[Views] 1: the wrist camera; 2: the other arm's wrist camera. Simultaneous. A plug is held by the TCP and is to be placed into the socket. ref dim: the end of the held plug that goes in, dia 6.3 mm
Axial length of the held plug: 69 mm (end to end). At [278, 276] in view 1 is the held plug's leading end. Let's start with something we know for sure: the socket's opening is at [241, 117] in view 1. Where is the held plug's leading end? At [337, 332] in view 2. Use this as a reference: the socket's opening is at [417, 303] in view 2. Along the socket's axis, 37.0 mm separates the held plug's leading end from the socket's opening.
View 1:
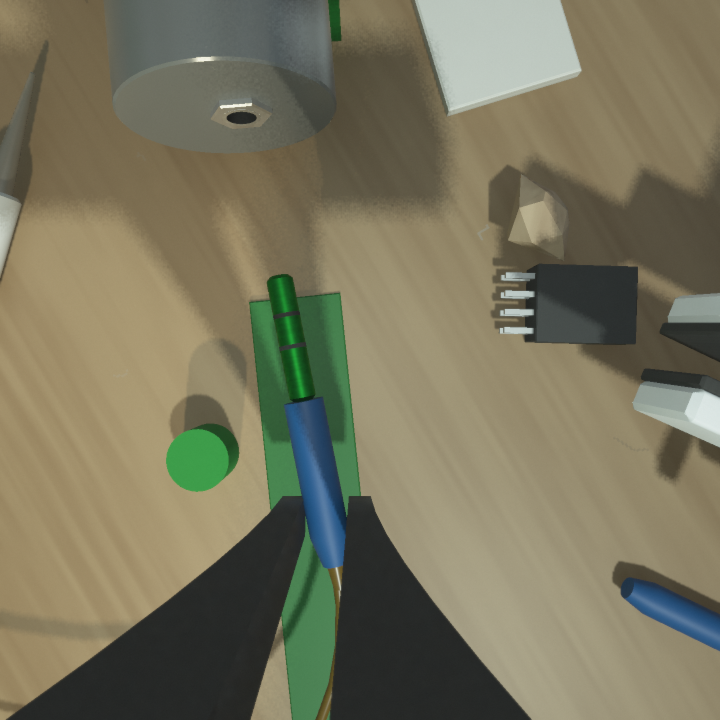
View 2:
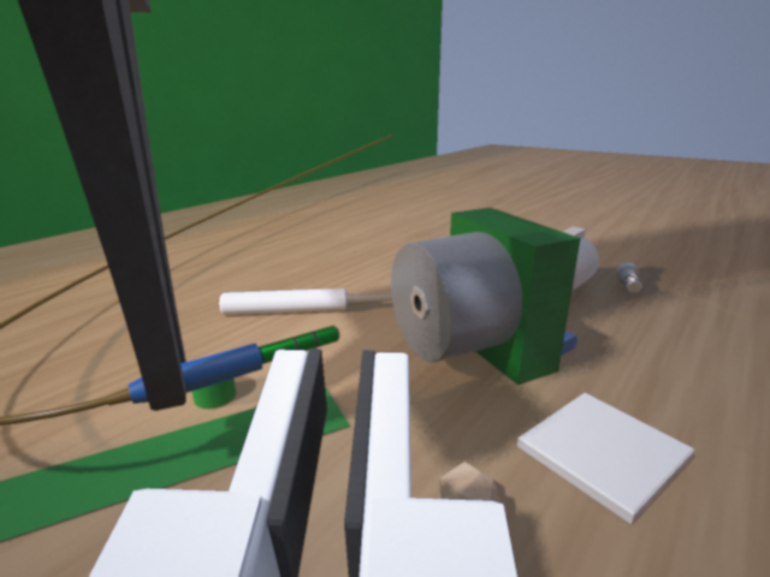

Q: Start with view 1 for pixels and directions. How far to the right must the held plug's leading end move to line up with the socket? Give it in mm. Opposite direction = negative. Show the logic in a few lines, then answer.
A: Leading end at [278, 276], socket at [241, 117]
Gap along the axis ≈ 37.0 mm
Pushed straight in, it lands at [265, 119]
Its miss has a component of 23.7 px to the right
Scale that way ≈ 4.33 px/mm
Offset = 23.7 / 4.33 = 5.5 mm
Final answer: -5.5
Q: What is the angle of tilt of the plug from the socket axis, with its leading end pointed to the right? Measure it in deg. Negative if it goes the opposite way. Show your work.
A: Leading end at [278, 276]
50 mm back along its center line: [319, 483]
If it were straight, that would be at [296, 487]
The difference has a component of 23.0 px to the right
At about 4.25 px/mm, that's 23.0 / 4.25 = 5.4 mm
Its tail end leans asin(5.4 / 50) = 6° that way, so its leading end points to the left
Final answer: -6
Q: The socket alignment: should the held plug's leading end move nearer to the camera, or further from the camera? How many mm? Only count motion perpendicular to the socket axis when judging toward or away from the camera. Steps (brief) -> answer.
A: View 1: leading end at [278, 276], socket at [241, 117]
View 2: leading end at [337, 332], socket at [417, 303]
Let g be the gap along the axis, d the offset away from view 1's camera, and s the offset to the right in view 1
s ≈ 5.5 mm
In view 1 it looks 34.6 mm out along the axis: 0.92 g + 0.39 d - 0.01 s = 34.6
In view 2 it looks 4.3 mm across the axis (down is positive): 0.8 d + 0.6 s = 4.3
Solving: g = 37.1 mm, d = 1.2 mm
Final answer: 1.2 mm nearer
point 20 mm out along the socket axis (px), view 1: [249, 203]
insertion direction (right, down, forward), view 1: [-0.08, -1.00, 0.00]
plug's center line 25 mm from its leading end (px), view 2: [272, 352]
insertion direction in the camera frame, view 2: [0.90, -0.18, 0.39]
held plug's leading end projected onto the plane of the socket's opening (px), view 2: [424, 312]
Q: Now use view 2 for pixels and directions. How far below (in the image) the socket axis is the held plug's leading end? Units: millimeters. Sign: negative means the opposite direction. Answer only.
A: 4.4
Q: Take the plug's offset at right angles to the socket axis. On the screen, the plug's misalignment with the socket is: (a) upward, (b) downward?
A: (b) downward
